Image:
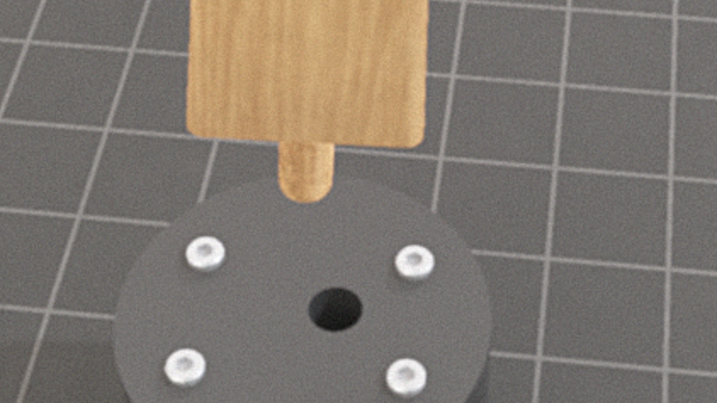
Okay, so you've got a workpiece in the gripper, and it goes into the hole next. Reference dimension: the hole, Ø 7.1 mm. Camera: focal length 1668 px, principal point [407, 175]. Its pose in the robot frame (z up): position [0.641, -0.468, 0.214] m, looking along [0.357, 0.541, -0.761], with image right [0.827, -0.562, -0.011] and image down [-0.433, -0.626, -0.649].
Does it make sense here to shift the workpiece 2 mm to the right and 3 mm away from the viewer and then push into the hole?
No. Tilt the workpiece's back end 4° to the left and 4° away from the viewer, pivoting on its tip. Then make that move, and push it straight in.

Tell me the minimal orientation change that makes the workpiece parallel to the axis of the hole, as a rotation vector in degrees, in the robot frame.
[-6, -2, 0]

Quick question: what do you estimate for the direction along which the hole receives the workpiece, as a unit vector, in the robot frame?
[0.00, 0.00, -1.00]

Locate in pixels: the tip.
[305, 182]

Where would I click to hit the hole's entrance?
[335, 309]

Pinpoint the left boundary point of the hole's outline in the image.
[307, 311]

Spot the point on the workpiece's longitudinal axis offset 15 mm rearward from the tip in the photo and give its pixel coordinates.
[308, 98]

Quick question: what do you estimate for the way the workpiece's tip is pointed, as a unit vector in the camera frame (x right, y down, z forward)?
[-0.07, 0.60, 0.80]

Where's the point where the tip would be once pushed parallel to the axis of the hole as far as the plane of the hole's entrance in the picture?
[318, 331]

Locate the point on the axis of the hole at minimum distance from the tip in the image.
[324, 159]

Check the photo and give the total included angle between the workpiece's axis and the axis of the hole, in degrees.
6
